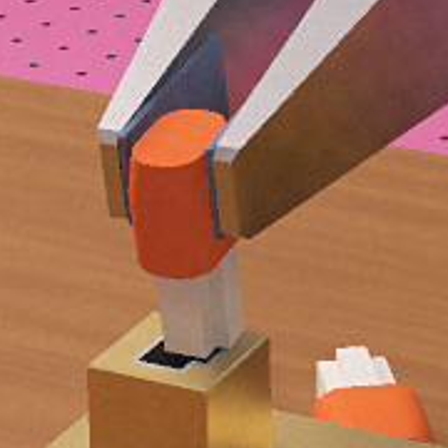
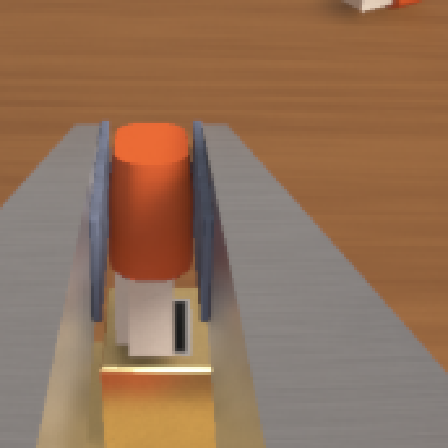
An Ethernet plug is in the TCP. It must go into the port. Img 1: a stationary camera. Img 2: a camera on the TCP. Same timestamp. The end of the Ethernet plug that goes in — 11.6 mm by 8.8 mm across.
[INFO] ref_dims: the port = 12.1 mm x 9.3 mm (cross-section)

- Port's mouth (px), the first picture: (179,348)
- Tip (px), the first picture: (203,334)
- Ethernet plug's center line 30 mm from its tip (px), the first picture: (181,154)
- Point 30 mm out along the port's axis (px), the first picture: (174,154)
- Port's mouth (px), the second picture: (164,326)
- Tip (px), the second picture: (151,336)
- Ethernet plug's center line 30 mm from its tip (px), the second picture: (151,160)
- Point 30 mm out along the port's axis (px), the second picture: (163,169)
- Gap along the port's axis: 1 mm
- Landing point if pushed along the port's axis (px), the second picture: (151,341)
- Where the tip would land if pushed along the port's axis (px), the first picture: (203,340)
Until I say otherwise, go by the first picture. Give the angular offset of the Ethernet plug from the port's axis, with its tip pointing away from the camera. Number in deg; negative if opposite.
8
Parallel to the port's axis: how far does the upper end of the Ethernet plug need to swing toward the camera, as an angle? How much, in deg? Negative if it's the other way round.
-8
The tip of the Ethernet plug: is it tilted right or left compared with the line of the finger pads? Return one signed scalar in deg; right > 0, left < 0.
0
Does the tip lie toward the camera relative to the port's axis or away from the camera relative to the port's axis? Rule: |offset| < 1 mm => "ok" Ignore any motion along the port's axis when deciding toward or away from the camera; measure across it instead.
Away
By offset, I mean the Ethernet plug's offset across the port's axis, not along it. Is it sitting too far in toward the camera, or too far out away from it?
Too far out away from it
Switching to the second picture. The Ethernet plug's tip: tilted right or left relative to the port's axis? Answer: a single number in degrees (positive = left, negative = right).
1
